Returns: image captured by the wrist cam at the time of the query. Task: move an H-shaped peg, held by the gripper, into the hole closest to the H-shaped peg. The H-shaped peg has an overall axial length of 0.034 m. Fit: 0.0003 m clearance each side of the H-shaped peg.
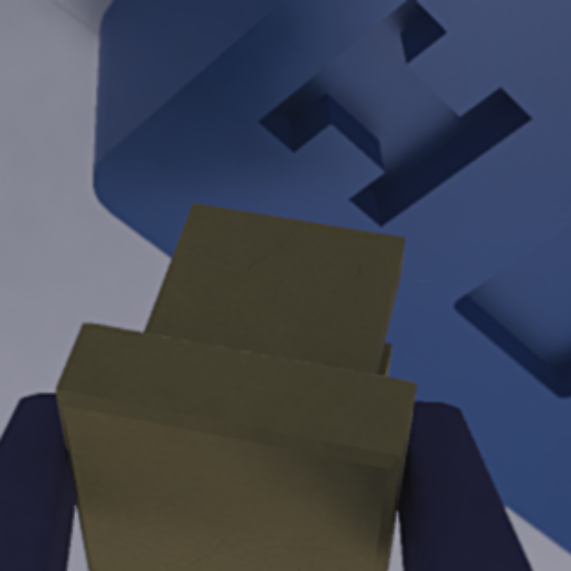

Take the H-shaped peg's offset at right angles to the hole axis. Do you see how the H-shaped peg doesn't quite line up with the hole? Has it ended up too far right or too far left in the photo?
It's ended up too far left.
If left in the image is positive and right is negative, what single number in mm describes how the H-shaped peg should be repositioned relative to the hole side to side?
-15.2 mm
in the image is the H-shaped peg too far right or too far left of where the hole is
too far left
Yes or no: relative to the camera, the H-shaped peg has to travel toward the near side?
Yes
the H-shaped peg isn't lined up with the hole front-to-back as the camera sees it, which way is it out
back, away from the camera
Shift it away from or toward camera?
Toward
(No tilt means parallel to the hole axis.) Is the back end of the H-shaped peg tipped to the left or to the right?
left
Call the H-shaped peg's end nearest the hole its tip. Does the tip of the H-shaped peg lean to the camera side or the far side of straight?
It leans to the camera side, by 2°.
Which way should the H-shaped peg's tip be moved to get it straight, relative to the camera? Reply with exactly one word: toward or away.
away
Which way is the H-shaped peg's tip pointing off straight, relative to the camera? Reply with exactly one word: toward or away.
toward
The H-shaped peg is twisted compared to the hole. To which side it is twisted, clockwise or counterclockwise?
Clockwise
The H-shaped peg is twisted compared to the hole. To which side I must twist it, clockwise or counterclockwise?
Counterclockwise
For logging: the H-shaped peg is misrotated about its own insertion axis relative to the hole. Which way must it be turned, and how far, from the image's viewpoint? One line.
counterclockwise 44 degrees
